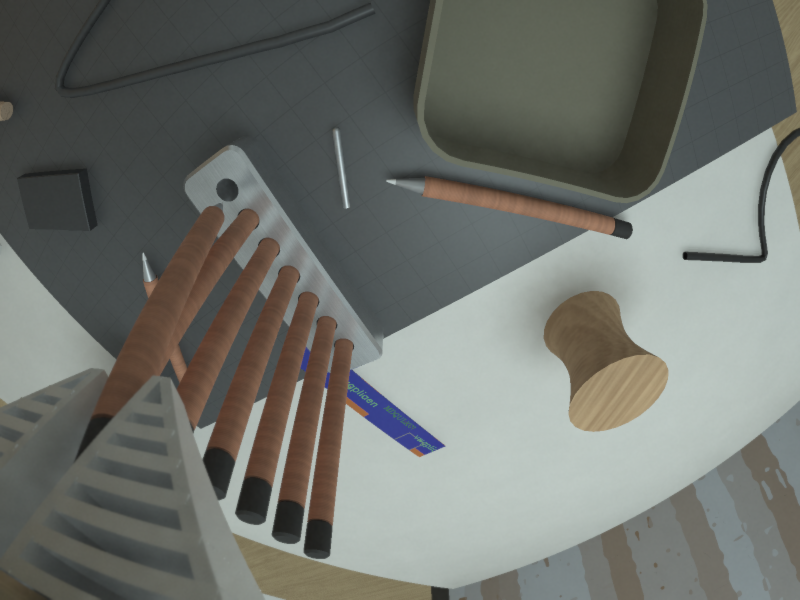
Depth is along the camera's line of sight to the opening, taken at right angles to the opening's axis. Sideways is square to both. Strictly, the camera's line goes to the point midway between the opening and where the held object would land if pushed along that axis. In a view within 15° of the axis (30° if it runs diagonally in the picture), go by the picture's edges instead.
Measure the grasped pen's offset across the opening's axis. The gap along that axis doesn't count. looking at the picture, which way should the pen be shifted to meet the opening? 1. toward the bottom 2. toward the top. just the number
2
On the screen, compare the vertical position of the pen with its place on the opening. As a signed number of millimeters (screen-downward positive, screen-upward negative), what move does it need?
-2.6 mm
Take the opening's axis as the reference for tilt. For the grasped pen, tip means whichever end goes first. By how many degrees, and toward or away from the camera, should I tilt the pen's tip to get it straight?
10 degrees, toward the camera.
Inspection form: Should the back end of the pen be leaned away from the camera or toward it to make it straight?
The back end should be leaned 10° away from the camera.
